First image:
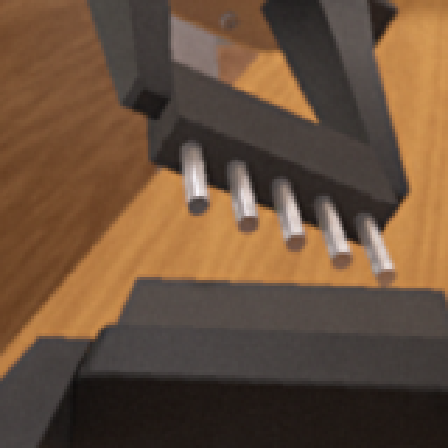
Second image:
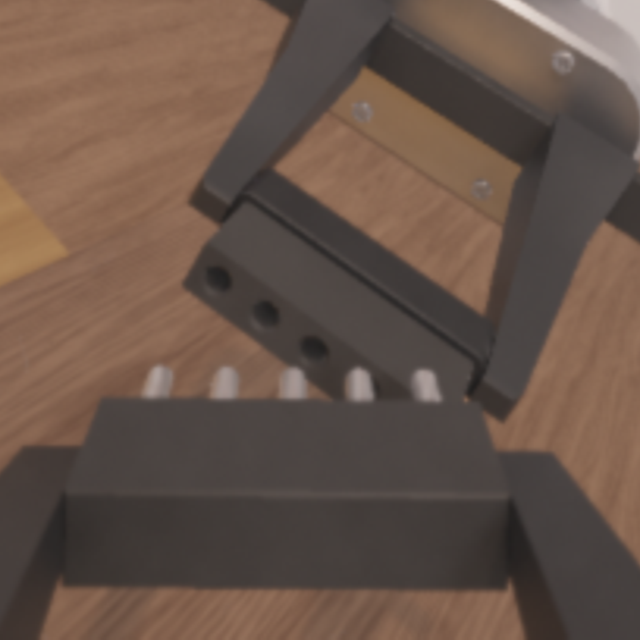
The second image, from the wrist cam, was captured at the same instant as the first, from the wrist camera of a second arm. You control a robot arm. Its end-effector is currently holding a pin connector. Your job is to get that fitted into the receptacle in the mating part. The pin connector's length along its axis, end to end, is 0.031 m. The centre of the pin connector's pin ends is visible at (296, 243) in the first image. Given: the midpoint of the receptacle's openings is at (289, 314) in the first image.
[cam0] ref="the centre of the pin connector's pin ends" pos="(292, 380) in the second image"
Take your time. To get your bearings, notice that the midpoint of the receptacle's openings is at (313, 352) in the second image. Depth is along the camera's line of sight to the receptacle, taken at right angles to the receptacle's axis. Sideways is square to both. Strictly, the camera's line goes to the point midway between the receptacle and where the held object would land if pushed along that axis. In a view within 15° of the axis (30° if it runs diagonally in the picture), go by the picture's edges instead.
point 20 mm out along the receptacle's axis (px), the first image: (294, 246)
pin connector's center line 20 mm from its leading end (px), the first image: (272, 160)
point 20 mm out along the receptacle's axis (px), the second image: (256, 445)
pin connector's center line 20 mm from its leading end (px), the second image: (289, 476)
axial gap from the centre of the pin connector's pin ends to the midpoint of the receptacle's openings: 12.3 mm
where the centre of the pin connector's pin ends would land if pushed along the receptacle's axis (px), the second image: (324, 328)
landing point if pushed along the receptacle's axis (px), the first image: (292, 284)
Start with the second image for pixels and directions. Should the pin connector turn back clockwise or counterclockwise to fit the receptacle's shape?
clockwise
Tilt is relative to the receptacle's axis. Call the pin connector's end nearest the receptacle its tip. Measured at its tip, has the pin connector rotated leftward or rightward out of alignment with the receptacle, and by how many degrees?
Leftward, 14°
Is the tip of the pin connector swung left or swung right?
It's swung left.
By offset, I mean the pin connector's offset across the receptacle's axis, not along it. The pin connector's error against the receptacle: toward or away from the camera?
Toward
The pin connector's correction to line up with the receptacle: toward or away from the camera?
Away
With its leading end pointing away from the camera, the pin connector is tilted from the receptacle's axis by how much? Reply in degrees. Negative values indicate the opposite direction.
15
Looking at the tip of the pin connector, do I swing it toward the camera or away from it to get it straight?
Toward
